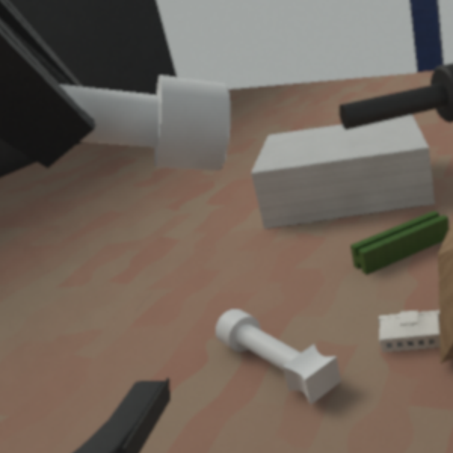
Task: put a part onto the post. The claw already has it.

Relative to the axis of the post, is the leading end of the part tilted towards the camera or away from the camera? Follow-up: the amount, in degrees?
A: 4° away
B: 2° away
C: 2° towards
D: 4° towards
A
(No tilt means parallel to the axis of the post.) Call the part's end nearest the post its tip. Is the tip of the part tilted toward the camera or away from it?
away
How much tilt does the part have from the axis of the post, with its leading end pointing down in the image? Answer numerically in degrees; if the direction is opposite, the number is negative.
18
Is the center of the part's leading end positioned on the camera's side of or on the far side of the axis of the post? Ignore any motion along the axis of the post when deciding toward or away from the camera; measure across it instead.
camera's side
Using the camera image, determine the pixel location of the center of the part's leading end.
(222, 127)
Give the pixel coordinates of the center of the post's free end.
(343, 117)
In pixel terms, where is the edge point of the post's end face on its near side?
(347, 116)
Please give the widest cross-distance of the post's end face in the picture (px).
26
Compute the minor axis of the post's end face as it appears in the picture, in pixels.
8
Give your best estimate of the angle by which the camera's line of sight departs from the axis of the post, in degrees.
73
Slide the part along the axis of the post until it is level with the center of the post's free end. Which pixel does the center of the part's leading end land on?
(354, 99)
